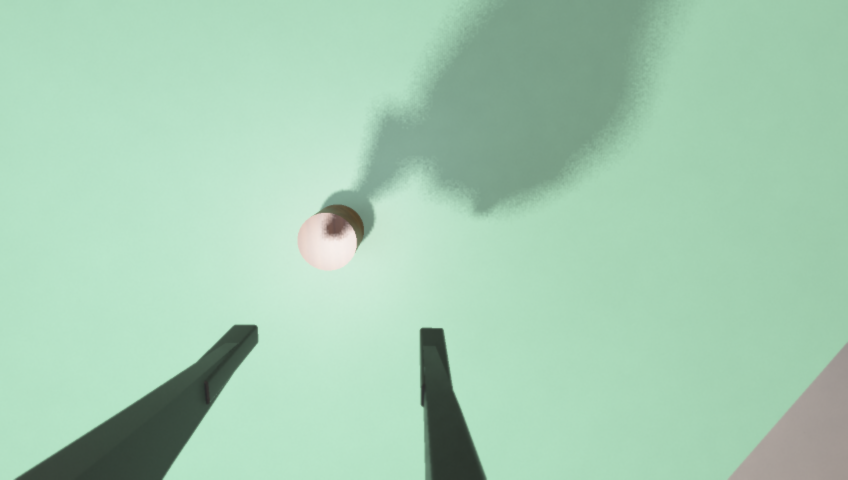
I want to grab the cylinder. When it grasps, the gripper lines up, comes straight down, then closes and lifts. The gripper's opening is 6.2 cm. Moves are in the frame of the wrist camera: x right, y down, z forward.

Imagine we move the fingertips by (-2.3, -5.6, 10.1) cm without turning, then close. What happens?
It slips out as the fingers close.

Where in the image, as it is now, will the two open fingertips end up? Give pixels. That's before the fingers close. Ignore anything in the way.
(285, 207) and (384, 210)

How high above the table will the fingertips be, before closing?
1.9 cm

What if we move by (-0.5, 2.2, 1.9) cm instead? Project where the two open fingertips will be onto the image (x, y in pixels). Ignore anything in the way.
(265, 373) and (409, 375)

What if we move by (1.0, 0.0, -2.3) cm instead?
(262, 349) and (449, 352)

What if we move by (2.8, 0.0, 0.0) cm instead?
(332, 333) and (492, 336)

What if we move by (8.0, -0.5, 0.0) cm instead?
(467, 320) and (625, 323)

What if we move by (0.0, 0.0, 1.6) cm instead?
(273, 325) and (419, 328)

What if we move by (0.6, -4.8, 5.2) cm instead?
(310, 216) and (432, 219)

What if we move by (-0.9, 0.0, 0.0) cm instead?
(234, 333) and (395, 336)

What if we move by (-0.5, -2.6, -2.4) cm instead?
(214, 269) and (402, 273)
